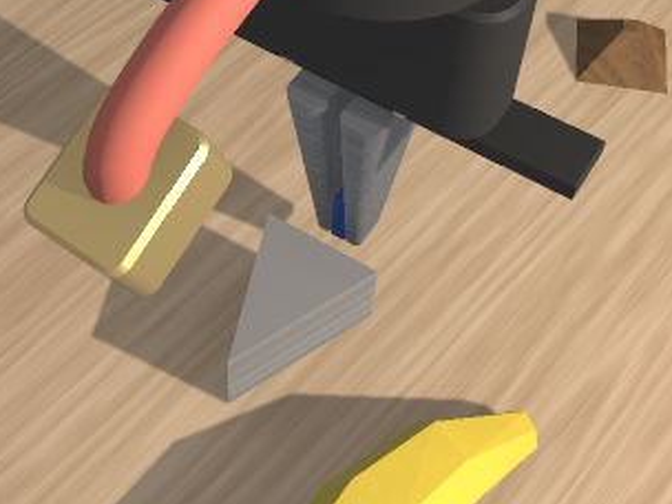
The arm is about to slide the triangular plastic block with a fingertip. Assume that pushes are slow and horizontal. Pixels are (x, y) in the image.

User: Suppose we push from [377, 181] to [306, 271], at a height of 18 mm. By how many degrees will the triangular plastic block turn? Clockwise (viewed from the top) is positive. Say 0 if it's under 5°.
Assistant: 0
